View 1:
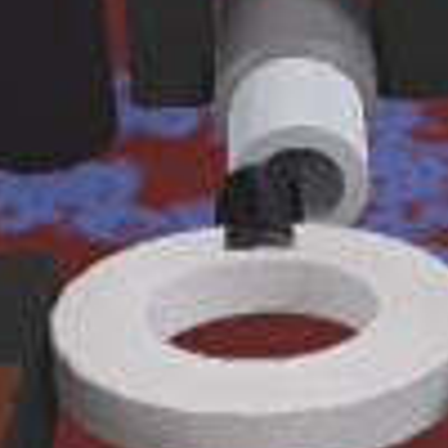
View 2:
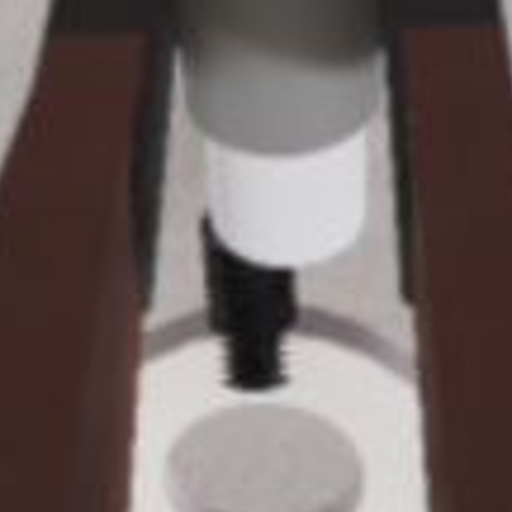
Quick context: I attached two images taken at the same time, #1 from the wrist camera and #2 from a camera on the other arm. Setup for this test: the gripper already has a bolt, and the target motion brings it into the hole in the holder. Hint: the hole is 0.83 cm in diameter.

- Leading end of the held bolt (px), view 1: (258, 201)
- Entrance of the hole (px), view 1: (298, 186)
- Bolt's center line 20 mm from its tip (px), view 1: (261, 297)
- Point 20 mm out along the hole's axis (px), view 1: (304, 320)
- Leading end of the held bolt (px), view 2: (245, 218)
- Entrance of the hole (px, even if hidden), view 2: (288, 210)
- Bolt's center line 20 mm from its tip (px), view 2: (259, 406)
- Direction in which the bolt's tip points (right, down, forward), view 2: [-0.03, -0.93, -0.37]
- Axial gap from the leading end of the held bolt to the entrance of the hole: 1.3 mm
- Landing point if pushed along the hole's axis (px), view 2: (244, 206)
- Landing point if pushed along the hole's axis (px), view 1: (258, 193)
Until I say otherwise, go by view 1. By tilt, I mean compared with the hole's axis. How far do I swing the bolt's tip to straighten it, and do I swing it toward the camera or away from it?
11°, toward the camera
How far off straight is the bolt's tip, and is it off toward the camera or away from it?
11°, away from the camera
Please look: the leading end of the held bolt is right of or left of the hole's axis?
Left
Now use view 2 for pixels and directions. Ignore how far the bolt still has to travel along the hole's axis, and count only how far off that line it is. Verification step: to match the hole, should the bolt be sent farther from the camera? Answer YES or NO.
NO
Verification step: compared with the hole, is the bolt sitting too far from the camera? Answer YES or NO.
YES
